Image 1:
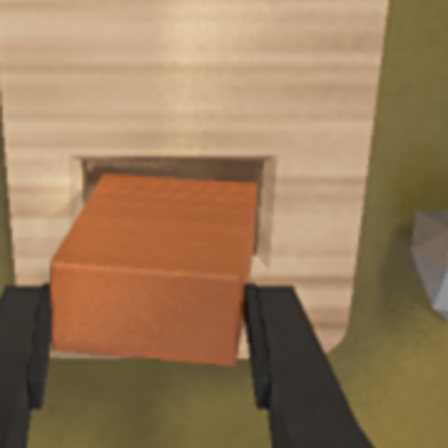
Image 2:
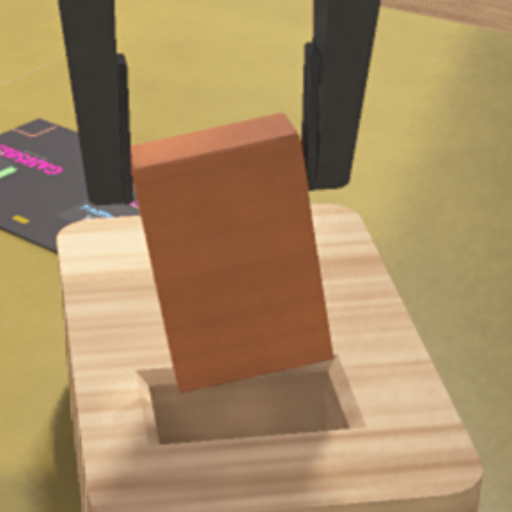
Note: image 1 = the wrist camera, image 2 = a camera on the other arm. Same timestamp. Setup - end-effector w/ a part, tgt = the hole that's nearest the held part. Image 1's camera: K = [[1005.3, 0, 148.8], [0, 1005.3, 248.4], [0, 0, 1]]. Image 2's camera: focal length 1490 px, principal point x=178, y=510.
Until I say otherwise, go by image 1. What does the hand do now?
Tilt the part's tail end 8 degrees to the right and 8 degrees away from the viewer, pivoting on its leading end. Shift the part 2.7 mm away from the viewer. Then guide it straight in.
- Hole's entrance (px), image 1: x=172, y=215
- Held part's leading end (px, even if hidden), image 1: x=178, y=216
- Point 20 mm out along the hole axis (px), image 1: x=174, y=278
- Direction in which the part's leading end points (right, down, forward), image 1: [0.16, -0.39, 0.91]
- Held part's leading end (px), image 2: x=250, y=361
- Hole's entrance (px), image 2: x=247, y=398
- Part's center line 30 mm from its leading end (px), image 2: x=218, y=184
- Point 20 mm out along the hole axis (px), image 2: x=248, y=289
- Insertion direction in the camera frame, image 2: [0.02, 0.80, 0.60]
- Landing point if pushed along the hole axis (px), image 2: x=250, y=388
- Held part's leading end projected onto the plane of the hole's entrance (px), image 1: x=178, y=200
